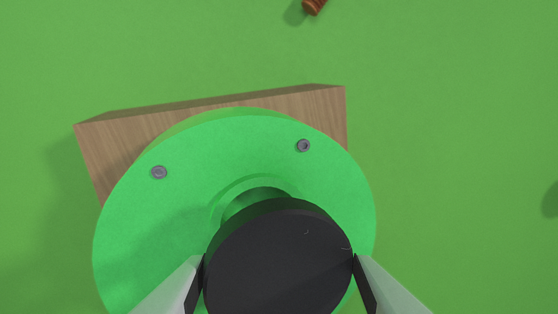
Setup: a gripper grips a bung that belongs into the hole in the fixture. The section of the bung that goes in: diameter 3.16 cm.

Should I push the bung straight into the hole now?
Yes. It's lined up and straight, so guide it straight in.
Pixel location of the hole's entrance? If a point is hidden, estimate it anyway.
[261, 224]
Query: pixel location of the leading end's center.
[265, 233]
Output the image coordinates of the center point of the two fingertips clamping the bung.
[280, 262]
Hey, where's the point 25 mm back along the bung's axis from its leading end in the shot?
[283, 280]
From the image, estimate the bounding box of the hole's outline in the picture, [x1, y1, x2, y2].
[220, 186, 300, 259]
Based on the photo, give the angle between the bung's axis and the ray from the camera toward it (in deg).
34°
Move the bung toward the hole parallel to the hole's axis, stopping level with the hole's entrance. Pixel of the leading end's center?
[261, 223]
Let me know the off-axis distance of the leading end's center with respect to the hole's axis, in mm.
0 mm
